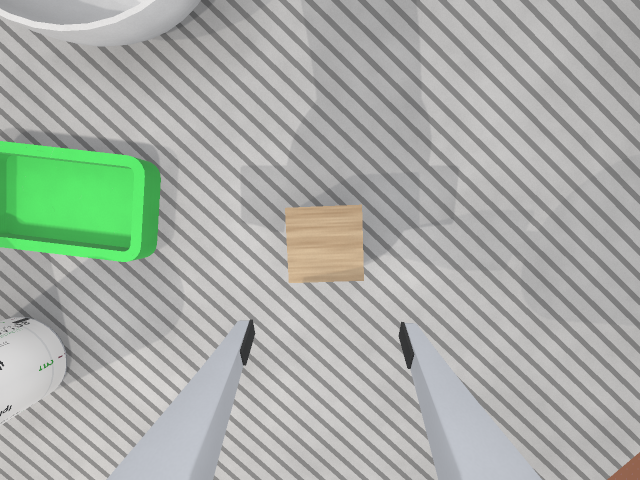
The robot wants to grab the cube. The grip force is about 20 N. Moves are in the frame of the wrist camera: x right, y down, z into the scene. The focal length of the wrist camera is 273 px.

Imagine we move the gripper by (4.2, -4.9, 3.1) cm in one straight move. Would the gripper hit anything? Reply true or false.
true

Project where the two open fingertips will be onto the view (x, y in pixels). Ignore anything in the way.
(335, 229) and (454, 229)

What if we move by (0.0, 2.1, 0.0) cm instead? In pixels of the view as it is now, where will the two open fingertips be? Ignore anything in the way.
(254, 369) and (399, 372)

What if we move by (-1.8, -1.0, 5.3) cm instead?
(245, 287) and (349, 288)

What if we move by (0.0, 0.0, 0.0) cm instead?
(254, 325) and (399, 327)

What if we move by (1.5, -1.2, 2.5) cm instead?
(289, 292) and (412, 293)

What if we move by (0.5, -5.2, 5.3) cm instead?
(279, 226) and (384, 227)

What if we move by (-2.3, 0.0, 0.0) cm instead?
(208, 326) and (353, 328)
